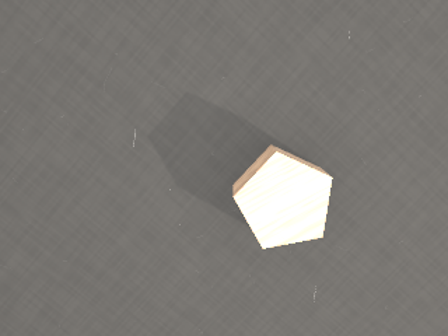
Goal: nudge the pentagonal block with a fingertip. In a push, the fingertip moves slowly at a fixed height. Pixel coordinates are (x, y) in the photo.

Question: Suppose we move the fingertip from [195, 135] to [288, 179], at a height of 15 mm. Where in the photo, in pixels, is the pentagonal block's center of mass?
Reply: [282, 196]

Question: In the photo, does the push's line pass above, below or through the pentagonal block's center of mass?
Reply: Above it

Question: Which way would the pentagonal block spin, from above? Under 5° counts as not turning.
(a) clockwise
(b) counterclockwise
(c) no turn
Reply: a
